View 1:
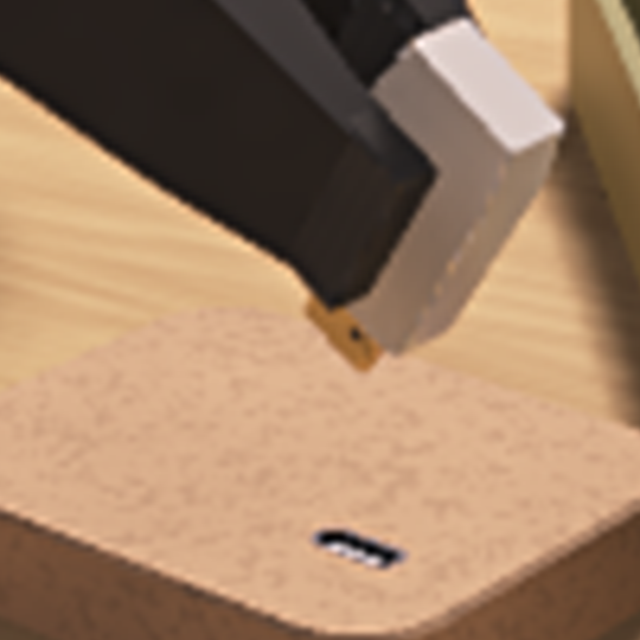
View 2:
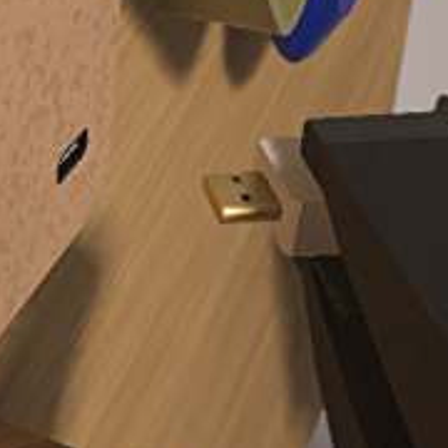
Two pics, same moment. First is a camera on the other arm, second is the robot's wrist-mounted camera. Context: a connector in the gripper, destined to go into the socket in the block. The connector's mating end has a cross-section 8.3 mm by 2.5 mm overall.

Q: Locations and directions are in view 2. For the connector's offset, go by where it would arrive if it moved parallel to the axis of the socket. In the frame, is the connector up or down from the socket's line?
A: It's down from the line in the frame.

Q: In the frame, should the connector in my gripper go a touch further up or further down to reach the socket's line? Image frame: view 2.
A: up

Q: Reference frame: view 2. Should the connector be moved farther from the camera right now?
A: Yes

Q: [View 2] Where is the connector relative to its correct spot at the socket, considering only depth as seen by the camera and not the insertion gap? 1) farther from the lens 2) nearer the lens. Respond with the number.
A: 2

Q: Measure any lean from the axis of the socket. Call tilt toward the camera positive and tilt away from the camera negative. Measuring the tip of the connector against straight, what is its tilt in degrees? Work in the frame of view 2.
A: +30°

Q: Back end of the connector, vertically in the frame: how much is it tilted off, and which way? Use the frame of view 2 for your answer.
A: 18°, up
